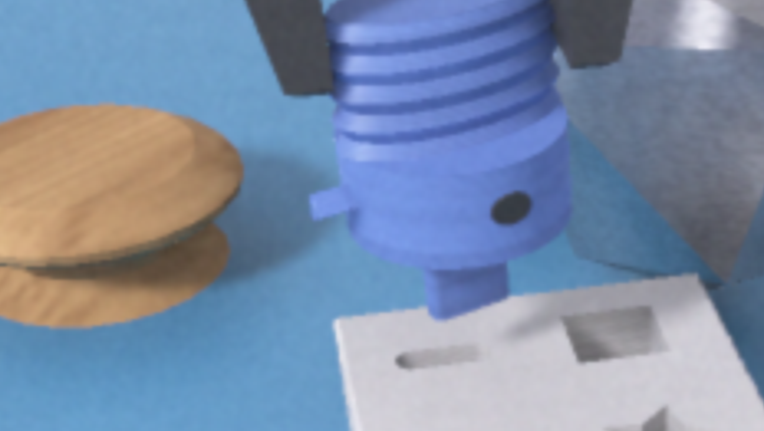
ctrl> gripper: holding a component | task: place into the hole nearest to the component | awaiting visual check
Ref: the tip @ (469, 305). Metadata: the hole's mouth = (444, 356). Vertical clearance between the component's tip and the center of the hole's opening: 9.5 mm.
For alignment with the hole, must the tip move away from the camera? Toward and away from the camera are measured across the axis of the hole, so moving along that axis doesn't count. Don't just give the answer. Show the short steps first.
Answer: Tip at (469, 305), hole at (444, 356)
Gap along the axis ≈ 9.5 mm
Pushed straight in, it lands at (475, 365)
Its miss has a component of 12.3 px towards the camera
Scale that way ≈ 3.72 px/mm
Offset = 12.3 / 3.72 = 3.3 mm
Answer: Yes

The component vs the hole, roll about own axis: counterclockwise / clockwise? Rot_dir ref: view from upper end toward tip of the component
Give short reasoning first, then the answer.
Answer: Across its tip, its midline runs from (432, 318) to (505, 293)
Matched to the hole, that would run from (427, 311) to (510, 300)
So it's rolled about 20° counterclockwise
Answer: Counterclockwise

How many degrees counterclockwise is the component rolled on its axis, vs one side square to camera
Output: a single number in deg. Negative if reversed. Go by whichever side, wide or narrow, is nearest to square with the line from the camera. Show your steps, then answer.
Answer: Across its tip, its midline runs from (432, 318) to (505, 293)
Square to the camera, that would run from (427, 308) to (511, 302)
So it's rolled about 26° counterclockwise
Answer: +26

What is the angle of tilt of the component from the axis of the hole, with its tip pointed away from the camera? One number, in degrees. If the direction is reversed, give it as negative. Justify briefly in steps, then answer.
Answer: If it were straight, the component would be seen about 61° from end-on
It's seen about 59° from end-on
Its upper end leans 61 - 59 = 2° towards the camera, so its tip points away from the camera
Answer: +2

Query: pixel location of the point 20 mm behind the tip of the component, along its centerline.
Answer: (456, 168)

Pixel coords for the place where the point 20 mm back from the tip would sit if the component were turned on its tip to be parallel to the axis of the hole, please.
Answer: (456, 166)

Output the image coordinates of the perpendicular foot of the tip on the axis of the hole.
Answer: (437, 295)
